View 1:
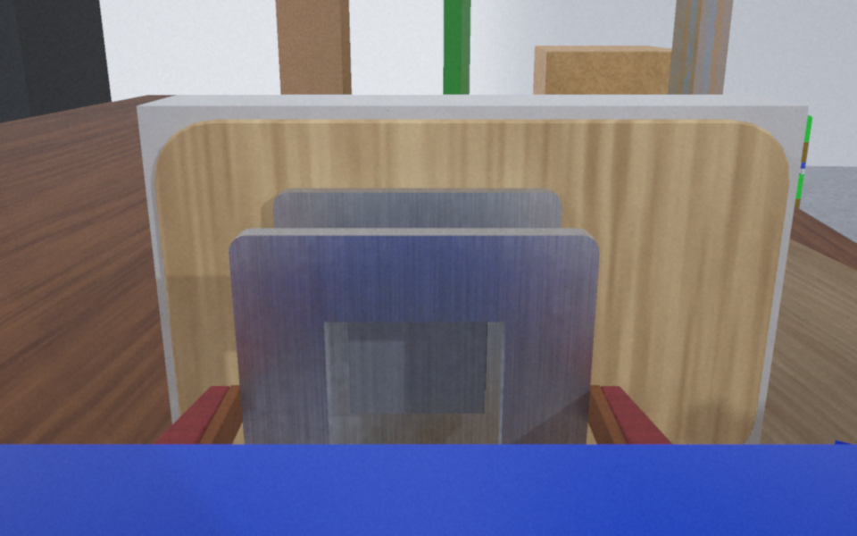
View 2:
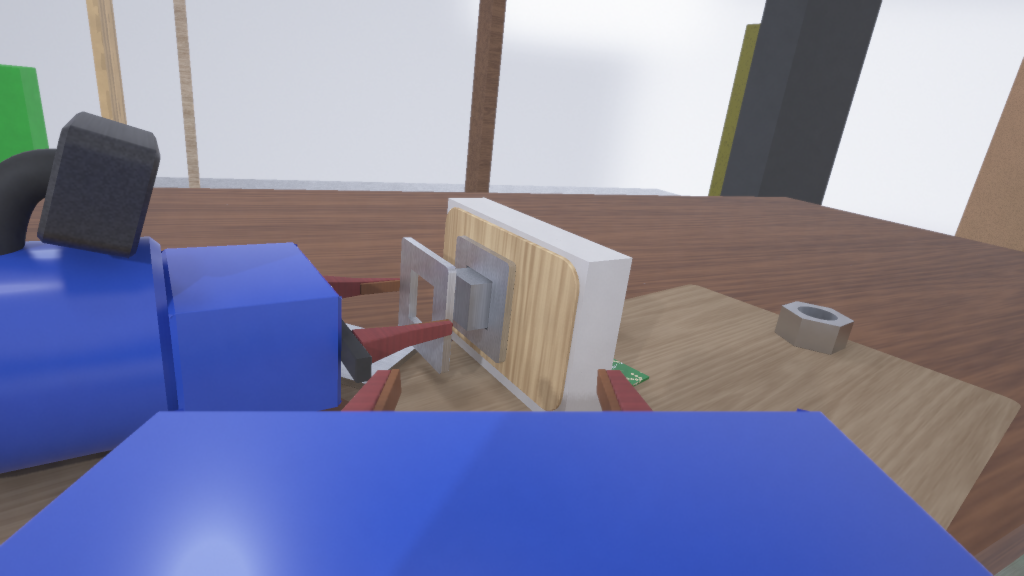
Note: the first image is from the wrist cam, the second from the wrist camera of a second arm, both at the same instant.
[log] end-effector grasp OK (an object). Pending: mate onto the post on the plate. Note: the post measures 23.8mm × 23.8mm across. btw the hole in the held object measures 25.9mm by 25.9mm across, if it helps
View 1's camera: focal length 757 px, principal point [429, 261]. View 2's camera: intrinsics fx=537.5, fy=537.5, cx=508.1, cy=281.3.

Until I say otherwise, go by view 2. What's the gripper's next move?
It's lined up and straight, so slide it straight on.
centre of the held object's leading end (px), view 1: [415, 390]
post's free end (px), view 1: [417, 352]
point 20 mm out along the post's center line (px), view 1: [415, 407]
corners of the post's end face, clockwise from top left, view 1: [346, 287], [487, 287], [484, 413], [350, 413]
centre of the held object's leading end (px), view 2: [428, 302]
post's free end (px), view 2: [457, 299]
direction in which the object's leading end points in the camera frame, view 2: [0.84, -0.09, 0.54]
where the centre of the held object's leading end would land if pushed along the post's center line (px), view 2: [457, 298]
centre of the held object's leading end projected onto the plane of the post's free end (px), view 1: [417, 349]
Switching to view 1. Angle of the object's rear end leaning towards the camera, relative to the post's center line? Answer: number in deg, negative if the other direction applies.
0
